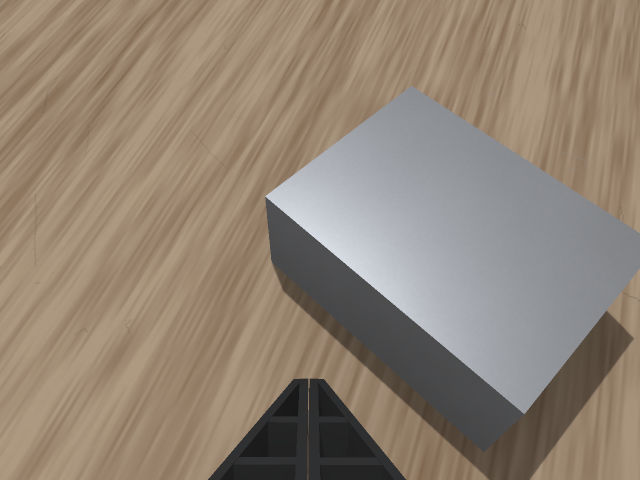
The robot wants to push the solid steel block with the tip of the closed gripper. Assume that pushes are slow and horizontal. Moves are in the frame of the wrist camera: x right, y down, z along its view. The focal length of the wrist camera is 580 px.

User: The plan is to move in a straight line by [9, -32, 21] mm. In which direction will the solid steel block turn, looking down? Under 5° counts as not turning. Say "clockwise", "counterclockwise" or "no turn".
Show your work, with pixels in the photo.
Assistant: The push goes from [308, 395] to [346, 241].
In the photo, it goes mostly up.
The center of mass is at [444, 254]. Projected to the push's height, it's at [439, 269].
The push's line passes left of the center of mass.
Pushing up, left of the center of mass, turns it clockwise.
Answer: clockwise
